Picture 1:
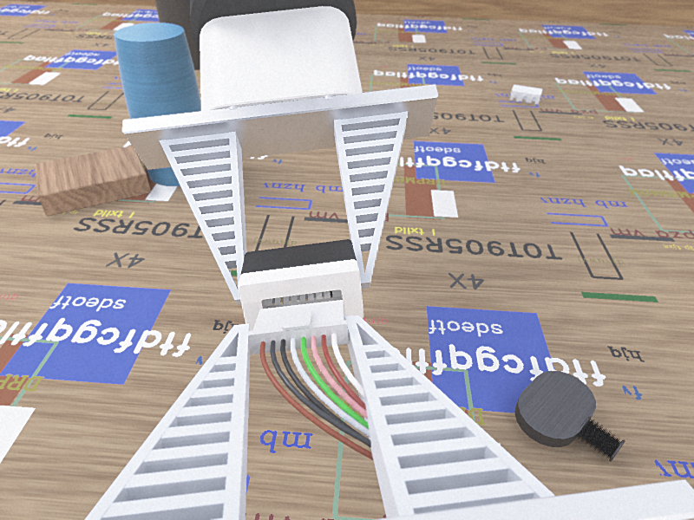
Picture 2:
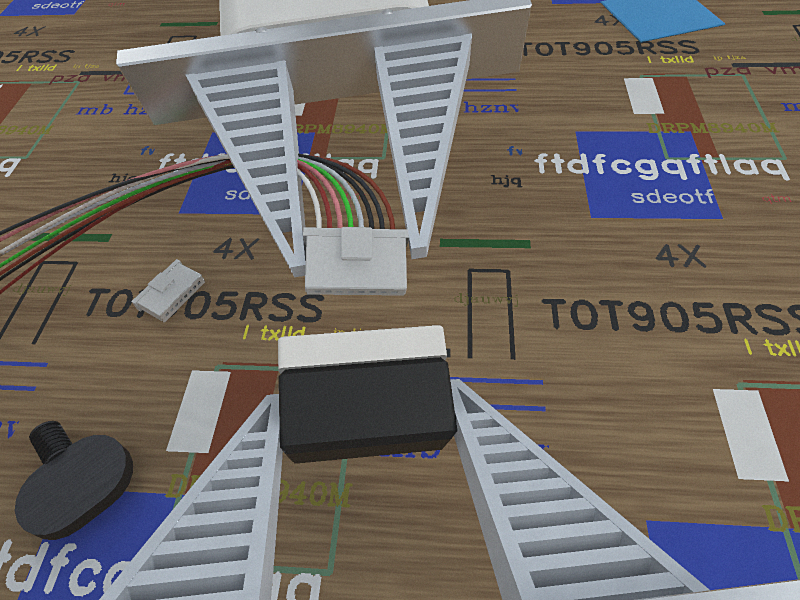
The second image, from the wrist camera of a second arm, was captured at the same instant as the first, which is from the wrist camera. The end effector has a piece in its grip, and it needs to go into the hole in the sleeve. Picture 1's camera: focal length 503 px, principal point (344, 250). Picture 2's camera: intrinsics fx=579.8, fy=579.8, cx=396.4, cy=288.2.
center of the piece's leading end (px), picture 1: (302, 312)
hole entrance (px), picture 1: (302, 302)
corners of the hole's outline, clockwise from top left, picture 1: (261, 299), (341, 289), (343, 305), (264, 316)
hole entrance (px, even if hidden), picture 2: (361, 343)
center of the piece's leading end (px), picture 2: (356, 291)
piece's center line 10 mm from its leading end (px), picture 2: (356, 251)
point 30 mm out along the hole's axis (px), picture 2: (352, 228)
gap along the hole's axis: 11.2 mm
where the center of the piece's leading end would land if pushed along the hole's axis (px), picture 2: (359, 338)
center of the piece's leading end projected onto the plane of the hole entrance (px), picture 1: (302, 292)
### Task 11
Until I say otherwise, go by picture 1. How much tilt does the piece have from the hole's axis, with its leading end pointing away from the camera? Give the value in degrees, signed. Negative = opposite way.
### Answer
4
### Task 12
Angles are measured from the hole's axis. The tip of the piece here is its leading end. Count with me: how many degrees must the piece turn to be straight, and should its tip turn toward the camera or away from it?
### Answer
4 degrees, toward the camera.
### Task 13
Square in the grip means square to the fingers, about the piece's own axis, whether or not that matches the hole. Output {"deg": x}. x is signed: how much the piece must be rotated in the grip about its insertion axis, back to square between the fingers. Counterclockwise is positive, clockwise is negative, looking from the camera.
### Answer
{"deg": -6}
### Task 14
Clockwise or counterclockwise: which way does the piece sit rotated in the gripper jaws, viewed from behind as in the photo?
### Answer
Counterclockwise
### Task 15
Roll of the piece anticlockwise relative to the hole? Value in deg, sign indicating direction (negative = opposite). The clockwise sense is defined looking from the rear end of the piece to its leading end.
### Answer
1
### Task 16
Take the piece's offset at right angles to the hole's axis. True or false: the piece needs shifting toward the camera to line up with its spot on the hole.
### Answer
False
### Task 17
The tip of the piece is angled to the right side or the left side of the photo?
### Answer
It is angled to the right side.
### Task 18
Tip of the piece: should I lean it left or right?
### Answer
Left.
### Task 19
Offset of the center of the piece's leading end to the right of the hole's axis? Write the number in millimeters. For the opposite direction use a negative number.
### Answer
0.0
